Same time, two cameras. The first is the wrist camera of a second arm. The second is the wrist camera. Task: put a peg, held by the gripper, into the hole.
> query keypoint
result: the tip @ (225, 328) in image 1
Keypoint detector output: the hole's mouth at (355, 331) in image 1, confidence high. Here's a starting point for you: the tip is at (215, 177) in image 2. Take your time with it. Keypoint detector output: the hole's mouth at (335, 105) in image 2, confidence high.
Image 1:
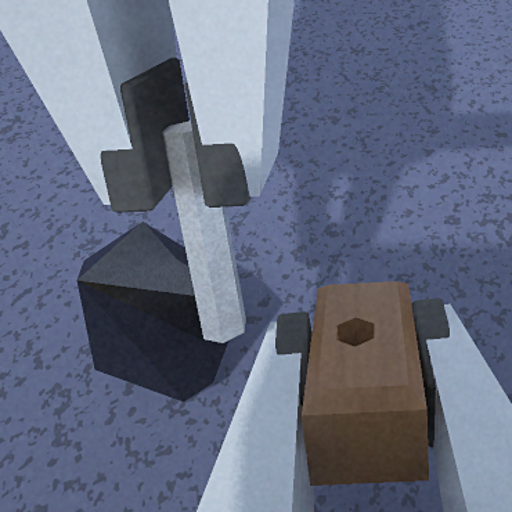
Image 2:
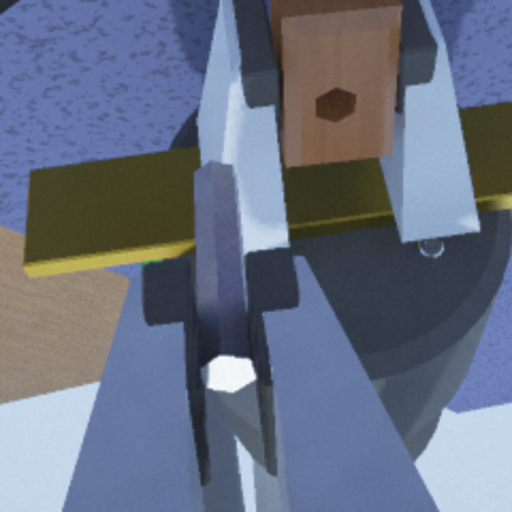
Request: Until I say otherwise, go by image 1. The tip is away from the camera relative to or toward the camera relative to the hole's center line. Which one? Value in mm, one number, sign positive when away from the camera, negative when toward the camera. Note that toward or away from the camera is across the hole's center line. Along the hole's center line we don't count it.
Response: -2

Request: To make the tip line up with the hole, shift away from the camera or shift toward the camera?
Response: away

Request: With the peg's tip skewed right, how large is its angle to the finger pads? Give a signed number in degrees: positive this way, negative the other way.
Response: 2

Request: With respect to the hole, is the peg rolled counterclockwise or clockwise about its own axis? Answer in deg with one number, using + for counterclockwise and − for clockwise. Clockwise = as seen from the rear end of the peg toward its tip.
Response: 8

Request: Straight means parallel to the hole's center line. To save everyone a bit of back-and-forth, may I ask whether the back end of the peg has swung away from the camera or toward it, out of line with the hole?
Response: Away

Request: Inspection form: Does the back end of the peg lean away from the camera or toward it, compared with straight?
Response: The back end leans 3° away from the camera.

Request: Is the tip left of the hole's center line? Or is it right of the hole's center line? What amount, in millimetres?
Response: 21 mm left

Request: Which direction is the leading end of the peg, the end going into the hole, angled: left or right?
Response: right

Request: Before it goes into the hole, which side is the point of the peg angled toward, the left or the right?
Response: It's angled toward the right.
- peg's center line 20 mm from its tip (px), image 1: (203, 211)
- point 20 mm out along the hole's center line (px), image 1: (347, 226)
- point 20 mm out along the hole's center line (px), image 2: (365, 201)
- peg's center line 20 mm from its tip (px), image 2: (222, 284)
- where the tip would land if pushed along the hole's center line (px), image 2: (212, 147)
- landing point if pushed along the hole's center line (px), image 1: (231, 362)

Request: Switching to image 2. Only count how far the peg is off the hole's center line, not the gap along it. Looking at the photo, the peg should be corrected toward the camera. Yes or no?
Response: Yes

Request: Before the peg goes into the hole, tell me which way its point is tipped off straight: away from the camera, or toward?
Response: Away

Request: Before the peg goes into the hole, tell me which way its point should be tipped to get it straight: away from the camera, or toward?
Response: Toward

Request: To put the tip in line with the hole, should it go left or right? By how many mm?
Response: 20 mm right

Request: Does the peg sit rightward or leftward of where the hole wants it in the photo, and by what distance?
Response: Leftward, 20 mm
